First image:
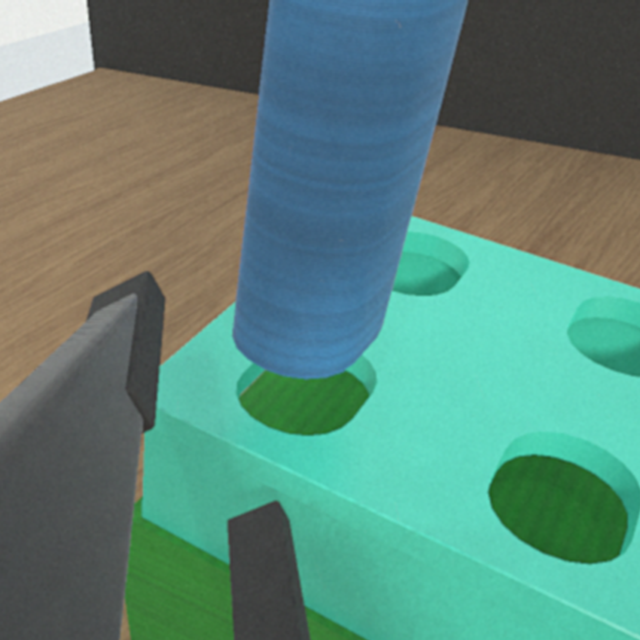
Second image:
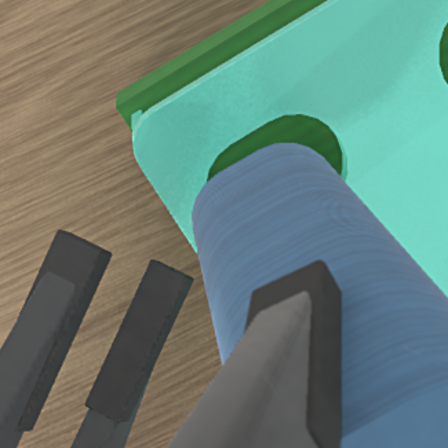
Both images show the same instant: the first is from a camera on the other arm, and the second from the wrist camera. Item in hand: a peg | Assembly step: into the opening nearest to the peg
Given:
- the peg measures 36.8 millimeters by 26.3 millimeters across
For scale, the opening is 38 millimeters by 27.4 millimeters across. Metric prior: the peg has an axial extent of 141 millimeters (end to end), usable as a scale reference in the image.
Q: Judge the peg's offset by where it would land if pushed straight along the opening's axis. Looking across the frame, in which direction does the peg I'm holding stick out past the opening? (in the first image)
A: To the left.
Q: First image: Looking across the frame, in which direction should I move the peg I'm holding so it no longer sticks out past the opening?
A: To the right.
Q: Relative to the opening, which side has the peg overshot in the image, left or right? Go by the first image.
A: Left
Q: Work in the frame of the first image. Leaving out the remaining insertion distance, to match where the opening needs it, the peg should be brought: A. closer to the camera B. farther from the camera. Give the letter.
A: B
